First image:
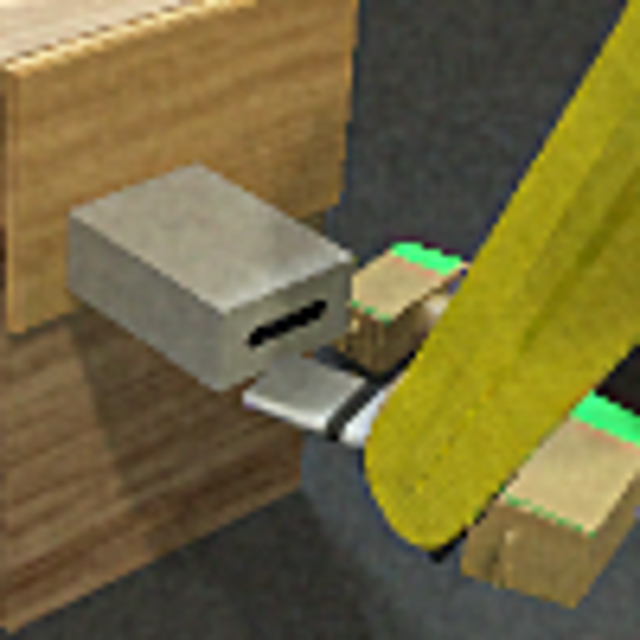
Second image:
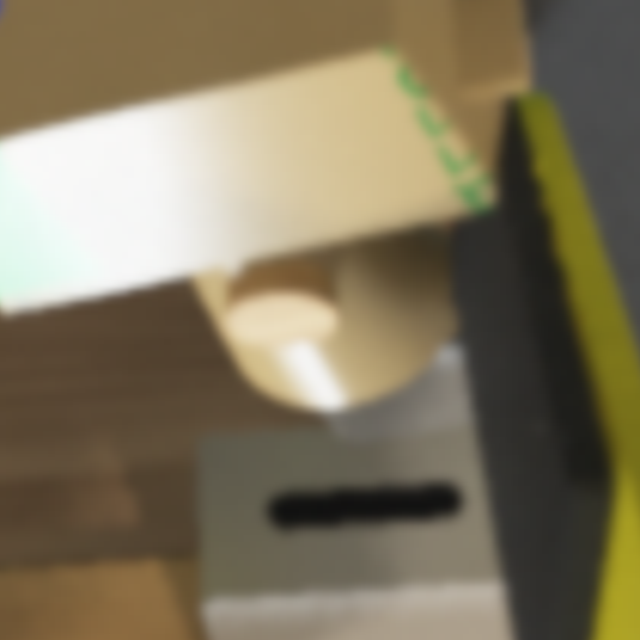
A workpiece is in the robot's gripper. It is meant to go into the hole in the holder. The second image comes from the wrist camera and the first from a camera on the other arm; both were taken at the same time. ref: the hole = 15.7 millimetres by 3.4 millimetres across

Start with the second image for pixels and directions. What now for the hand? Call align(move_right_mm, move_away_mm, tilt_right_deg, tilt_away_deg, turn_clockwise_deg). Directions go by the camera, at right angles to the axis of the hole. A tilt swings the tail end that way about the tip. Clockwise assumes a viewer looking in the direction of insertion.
align(-5.1, -6.7, 19, 3, -2)
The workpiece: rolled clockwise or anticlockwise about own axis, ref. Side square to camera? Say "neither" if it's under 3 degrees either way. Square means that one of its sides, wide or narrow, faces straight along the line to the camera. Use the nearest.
Clockwise
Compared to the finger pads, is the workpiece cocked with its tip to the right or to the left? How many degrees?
23 degrees right
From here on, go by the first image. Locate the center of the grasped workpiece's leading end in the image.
x=266, y=379
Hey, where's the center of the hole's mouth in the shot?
x=287, y=323
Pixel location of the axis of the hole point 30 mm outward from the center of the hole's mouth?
x=435, y=422
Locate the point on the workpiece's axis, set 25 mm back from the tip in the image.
x=421, y=437
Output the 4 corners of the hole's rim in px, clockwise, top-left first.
x=249, y=330, x=325, y=297, x=324, y=316, x=247, y=350
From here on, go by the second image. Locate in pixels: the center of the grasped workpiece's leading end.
x=431, y=415
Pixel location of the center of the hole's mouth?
x=365, y=505
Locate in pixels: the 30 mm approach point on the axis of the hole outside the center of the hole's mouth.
x=361, y=315
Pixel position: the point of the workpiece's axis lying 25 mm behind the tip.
x=322, y=270
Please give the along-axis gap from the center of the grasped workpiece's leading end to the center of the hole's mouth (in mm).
2.5
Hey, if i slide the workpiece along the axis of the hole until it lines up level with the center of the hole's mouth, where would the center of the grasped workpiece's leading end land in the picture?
x=430, y=429
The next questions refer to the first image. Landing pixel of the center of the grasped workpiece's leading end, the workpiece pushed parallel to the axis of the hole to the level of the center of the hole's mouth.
x=255, y=371
